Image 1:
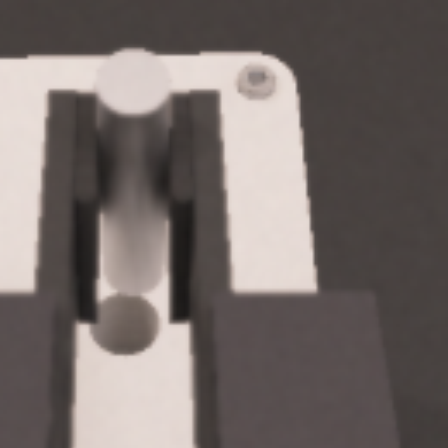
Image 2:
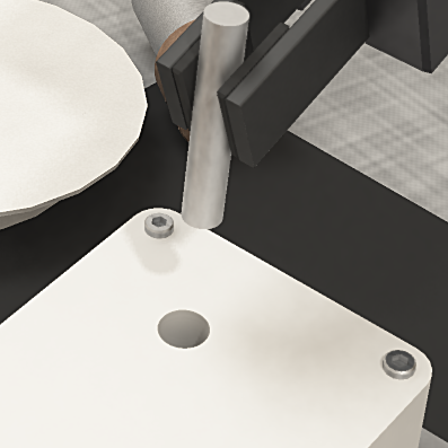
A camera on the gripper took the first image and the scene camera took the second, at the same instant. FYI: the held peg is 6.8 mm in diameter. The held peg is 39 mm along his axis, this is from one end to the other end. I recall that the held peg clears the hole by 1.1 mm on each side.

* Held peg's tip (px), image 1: [133, 268]
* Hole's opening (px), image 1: [124, 323]
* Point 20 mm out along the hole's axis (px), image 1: [123, 239]
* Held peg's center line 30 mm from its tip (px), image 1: [133, 132]
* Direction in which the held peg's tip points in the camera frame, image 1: [0.00, 0.46, 0.89]
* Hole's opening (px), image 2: [183, 328]
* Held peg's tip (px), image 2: [201, 215]
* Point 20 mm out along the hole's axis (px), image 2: [187, 244]
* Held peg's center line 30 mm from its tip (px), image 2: [220, 64]
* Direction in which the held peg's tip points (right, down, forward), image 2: [-0.04, 0.81, 0.59]
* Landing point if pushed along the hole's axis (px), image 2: [197, 309]
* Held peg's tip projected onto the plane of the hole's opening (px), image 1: [133, 359]

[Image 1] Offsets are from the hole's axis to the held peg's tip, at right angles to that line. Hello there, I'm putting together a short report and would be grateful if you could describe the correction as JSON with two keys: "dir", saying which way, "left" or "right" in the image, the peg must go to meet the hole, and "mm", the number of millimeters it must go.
{"dir": "left", "mm": 1.1}

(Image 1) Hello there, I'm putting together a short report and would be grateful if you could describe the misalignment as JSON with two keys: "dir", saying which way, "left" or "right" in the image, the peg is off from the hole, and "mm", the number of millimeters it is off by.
{"dir": "right", "mm": 1.1}

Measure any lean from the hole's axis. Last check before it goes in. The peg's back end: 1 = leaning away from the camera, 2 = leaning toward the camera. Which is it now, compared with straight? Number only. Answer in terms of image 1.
2

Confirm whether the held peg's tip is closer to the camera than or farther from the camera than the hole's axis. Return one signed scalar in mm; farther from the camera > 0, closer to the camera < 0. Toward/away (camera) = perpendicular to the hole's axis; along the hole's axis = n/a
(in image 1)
-5.0

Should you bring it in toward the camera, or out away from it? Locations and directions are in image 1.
Out away from it
